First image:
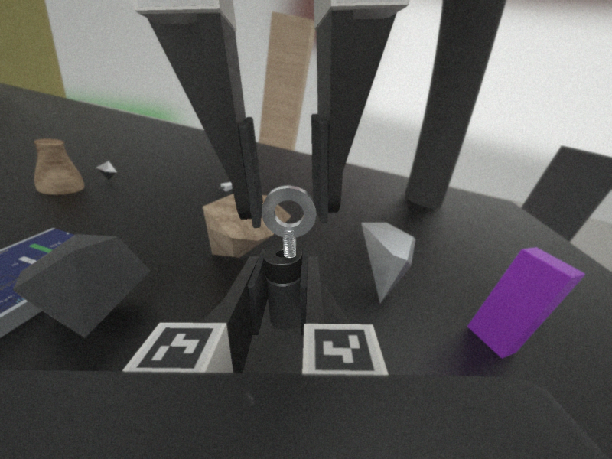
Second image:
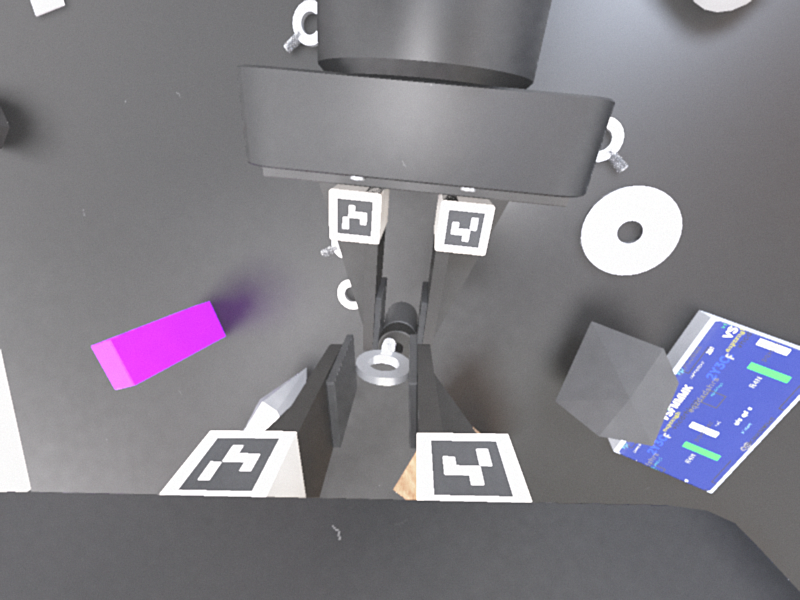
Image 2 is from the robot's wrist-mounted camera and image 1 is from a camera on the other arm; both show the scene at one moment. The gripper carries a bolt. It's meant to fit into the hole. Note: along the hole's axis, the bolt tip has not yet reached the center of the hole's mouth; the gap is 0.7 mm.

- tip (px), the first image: (289, 254)
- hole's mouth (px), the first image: (282, 253)
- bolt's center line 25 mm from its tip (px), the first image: (288, 195)
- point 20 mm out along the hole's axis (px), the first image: (279, 207)
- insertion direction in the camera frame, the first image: [0.01, 0.87, 0.49]
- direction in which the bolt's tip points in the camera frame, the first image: [-0.01, 0.88, 0.48]
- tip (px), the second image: (389, 343)
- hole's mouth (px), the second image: (396, 348)
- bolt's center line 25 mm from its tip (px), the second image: (380, 376)
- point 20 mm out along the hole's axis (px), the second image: (392, 374)
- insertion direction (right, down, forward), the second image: [0.07, -0.34, 0.94]
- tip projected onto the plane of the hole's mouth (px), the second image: (389, 343)
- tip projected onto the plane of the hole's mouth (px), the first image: (289, 256)

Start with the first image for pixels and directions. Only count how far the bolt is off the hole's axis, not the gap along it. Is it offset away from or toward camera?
Toward

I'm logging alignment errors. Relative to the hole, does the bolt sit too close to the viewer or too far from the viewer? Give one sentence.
It sits too close to the viewer.

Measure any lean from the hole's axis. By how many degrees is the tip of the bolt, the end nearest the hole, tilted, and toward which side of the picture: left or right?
2° to the left

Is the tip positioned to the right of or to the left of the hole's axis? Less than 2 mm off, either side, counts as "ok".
right
